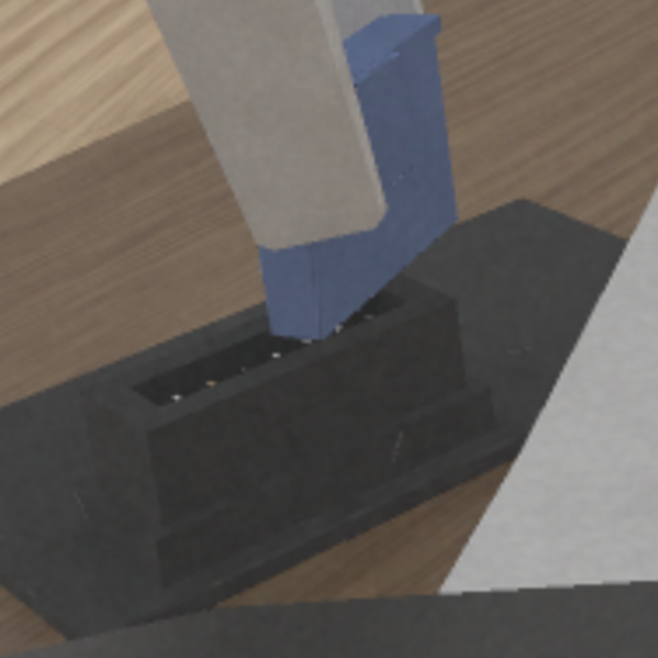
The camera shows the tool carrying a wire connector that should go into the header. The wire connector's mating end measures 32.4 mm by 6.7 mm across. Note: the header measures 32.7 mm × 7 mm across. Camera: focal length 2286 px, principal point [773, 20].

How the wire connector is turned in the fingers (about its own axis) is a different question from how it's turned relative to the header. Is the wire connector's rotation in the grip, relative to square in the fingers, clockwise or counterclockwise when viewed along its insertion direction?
Clockwise
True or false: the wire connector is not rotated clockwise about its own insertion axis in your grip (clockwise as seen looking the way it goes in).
False
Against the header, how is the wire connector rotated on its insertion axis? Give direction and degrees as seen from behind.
Anticlockwise 27°
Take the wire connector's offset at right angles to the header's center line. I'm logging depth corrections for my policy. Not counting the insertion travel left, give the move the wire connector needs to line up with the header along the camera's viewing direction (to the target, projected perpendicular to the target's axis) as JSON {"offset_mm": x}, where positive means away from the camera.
{"offset_mm": -3}
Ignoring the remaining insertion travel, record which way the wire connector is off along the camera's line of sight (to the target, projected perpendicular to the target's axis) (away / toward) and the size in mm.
Away, 3 mm
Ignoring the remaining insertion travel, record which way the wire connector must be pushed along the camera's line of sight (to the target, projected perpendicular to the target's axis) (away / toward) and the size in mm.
Toward, 3 mm
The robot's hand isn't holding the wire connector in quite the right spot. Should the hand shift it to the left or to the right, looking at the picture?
It should shift it to the left.
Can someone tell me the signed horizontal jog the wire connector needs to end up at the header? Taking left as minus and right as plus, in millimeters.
-12 mm
